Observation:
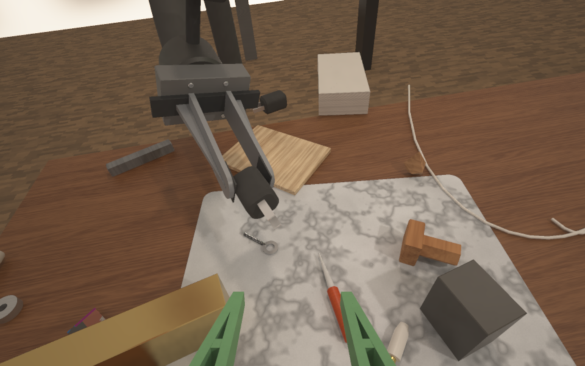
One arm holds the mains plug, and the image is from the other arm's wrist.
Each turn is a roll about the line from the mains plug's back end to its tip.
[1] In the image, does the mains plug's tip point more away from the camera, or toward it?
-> Toward
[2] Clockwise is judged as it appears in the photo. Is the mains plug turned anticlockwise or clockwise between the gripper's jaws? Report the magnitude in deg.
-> 29° anticlockwise
